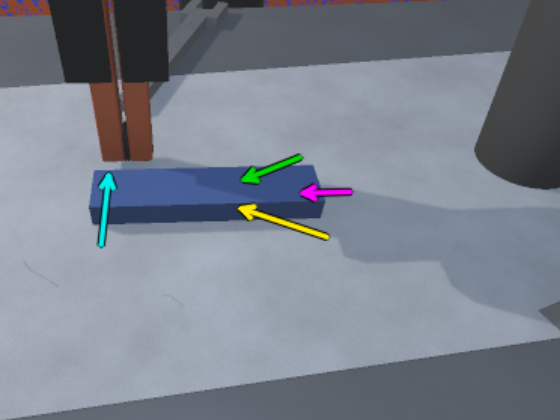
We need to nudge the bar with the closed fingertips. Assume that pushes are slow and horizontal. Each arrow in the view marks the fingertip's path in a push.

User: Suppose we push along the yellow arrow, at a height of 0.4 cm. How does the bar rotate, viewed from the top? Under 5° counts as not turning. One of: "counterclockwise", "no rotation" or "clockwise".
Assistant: counterclockwise
